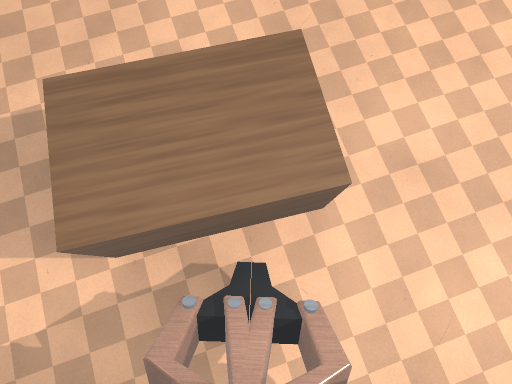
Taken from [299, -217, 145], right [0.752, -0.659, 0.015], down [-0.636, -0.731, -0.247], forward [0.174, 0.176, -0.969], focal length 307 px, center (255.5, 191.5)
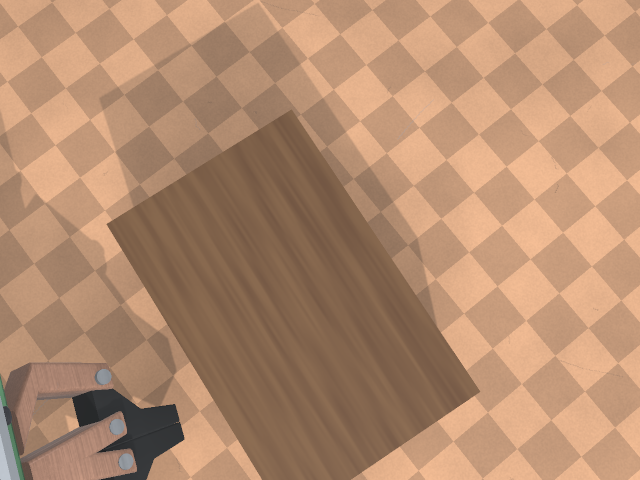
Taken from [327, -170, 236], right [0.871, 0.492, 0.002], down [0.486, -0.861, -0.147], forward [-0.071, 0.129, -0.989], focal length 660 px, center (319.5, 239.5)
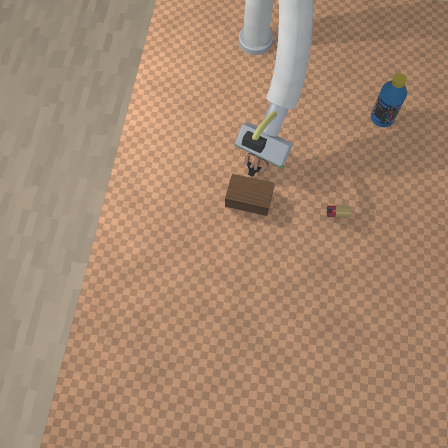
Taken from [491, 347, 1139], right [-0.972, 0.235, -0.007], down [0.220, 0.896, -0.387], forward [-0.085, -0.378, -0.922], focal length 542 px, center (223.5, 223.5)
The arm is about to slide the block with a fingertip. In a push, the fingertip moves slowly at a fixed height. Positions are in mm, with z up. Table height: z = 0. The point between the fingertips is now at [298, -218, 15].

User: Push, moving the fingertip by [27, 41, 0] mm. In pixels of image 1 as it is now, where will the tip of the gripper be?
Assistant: [237, 162]

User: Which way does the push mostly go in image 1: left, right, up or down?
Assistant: up

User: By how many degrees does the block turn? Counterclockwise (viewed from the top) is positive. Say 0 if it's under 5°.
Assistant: 17
